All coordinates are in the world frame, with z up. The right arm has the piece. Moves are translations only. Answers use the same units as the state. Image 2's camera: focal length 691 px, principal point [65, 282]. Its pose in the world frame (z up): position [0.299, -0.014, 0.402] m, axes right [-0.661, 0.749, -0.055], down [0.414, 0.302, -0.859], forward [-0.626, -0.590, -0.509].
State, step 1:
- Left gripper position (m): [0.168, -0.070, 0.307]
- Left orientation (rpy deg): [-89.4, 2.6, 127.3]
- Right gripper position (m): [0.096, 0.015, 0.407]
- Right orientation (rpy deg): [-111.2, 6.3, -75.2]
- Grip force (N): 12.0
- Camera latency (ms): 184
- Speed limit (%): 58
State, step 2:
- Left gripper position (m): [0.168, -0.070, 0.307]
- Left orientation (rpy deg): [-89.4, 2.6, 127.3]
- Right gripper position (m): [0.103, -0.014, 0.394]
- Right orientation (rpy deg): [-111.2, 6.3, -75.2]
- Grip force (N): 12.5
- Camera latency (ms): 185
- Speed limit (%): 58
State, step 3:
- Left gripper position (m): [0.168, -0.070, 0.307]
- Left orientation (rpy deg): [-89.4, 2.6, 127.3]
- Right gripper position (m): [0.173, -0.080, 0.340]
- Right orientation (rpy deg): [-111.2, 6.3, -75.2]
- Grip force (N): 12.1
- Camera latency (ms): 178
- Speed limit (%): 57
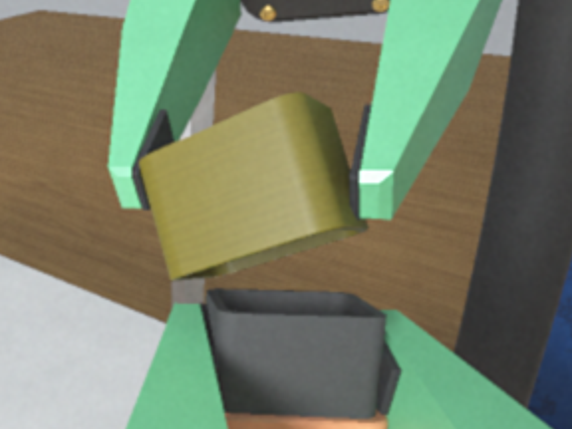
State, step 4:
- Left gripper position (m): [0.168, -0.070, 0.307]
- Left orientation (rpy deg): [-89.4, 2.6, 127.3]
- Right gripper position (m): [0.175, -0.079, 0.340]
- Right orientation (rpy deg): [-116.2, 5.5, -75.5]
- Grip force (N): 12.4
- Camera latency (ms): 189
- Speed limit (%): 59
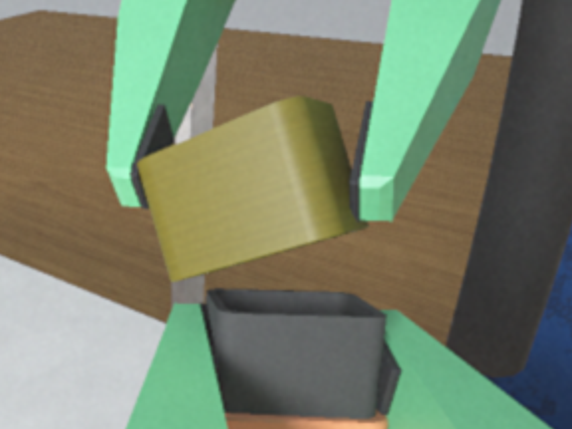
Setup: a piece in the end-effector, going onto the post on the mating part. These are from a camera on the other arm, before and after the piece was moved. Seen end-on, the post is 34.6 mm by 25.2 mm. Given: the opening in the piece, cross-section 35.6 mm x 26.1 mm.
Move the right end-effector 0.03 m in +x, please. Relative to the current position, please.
[0.030, 0.000, 0.000]

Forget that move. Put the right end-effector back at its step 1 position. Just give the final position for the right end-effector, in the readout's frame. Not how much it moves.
[0.096, 0.015, 0.407]

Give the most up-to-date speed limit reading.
59%
